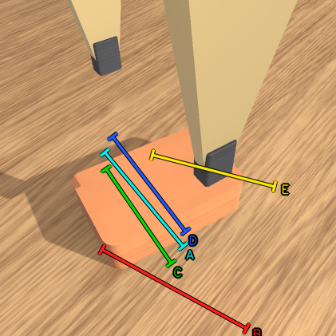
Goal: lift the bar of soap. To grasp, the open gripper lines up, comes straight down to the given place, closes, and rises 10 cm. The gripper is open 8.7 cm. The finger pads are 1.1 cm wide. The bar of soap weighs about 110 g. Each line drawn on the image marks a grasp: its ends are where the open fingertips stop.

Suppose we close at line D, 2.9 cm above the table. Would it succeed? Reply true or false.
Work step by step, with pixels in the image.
Open fingertips: (112, 136) and (185, 231)
Way in: clear.
Between the pads: nothing. They close 0.3 cm short of it.
Answer: false
